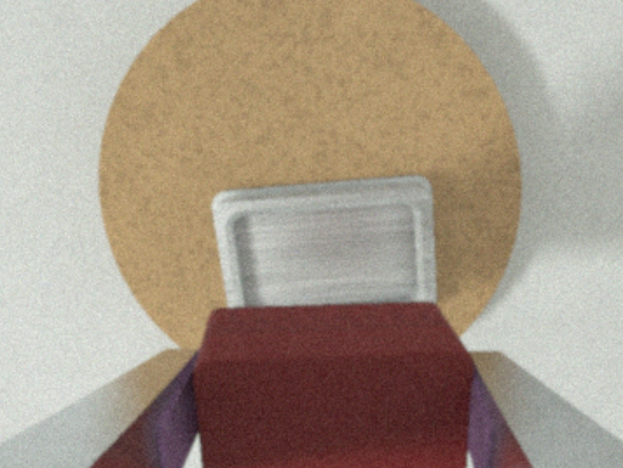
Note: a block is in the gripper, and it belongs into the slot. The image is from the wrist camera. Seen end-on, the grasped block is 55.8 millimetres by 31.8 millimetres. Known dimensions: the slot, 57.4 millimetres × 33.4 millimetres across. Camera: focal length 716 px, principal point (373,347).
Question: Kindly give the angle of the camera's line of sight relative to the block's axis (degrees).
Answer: 23.1°

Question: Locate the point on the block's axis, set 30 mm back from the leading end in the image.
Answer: (336,420)

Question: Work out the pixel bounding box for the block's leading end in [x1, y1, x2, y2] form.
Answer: [209, 302, 438, 425]

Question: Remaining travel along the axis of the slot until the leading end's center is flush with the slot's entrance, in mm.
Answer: 59.8 mm

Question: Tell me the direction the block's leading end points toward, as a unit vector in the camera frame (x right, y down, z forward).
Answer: [-0.13, -0.36, 0.92]

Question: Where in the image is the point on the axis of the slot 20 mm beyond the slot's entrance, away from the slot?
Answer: (325,281)

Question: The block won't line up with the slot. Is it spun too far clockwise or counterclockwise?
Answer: It's spun 4.8° too far clockwise.

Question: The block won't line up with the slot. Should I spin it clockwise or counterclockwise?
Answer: Spin it 4.8° counterclockwise.

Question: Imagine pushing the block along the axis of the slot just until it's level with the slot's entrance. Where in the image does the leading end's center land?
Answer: (330,291)

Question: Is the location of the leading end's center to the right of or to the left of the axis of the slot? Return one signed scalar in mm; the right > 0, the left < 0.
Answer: +1.8

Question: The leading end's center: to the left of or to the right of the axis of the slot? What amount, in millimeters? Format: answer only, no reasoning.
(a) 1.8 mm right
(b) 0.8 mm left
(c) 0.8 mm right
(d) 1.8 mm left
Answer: a

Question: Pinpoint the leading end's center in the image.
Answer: (326,364)

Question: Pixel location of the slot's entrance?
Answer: (327,262)

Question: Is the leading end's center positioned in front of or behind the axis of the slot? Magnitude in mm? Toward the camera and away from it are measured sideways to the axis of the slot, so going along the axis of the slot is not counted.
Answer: Behind, 9.4 mm

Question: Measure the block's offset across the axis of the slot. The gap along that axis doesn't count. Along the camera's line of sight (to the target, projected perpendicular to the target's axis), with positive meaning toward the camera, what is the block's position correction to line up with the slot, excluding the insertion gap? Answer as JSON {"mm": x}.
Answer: {"mm": 9.4}

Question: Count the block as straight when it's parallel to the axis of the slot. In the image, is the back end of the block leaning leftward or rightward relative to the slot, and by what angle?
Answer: Rightward, 4.9°

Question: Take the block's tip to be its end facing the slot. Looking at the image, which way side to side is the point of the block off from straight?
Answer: Left

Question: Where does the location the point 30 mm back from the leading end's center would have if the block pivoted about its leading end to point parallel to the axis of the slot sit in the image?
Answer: (323,422)
